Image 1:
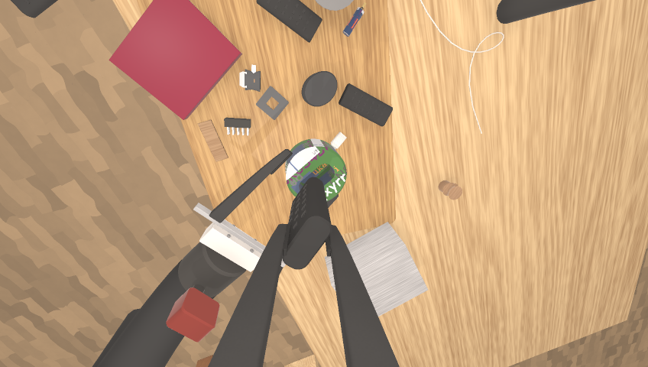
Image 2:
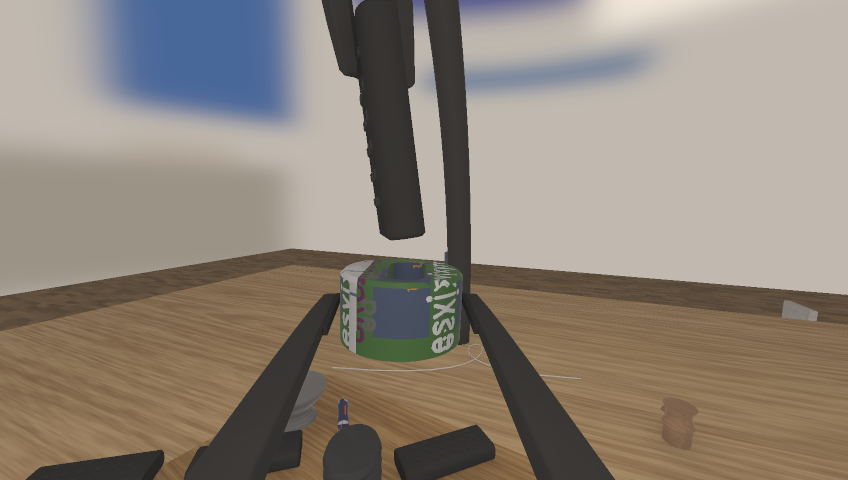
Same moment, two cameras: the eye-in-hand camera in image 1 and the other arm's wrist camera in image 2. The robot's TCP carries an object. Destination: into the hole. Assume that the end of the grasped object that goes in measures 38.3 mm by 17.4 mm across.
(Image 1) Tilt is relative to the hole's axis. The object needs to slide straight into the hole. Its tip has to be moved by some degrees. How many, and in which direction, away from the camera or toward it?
8 degrees, toward the camera.
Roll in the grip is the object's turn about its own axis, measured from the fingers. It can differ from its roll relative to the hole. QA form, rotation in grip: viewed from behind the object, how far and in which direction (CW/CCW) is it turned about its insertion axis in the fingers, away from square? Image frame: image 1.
32° CW
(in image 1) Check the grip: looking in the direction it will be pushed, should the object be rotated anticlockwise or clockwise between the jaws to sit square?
It should be rotated anticlockwise between the jaws.
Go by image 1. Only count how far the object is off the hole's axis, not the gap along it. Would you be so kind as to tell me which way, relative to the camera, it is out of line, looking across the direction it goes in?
Away from the camera
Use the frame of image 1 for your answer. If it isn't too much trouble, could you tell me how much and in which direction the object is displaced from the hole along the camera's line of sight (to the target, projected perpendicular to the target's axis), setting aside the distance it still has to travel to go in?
3.6 mm away from the camera
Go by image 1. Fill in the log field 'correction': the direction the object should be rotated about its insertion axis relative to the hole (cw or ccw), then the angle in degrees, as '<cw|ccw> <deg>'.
cw 15
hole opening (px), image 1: x=316, y=180
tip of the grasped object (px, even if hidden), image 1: x=307, y=194
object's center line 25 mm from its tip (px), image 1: x=307, y=204
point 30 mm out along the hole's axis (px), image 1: x=321, y=192
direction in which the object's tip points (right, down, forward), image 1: [-0.06, -0.28, 0.96]
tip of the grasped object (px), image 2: x=401, y=235
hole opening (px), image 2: x=406, y=269
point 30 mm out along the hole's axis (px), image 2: x=408, y=211
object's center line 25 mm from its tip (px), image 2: x=394, y=182
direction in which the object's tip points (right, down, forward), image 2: [0.12, 0.99, 0.12]
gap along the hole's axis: 19.3 mm
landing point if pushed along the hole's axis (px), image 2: x=400, y=275
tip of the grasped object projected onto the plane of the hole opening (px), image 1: x=305, y=186
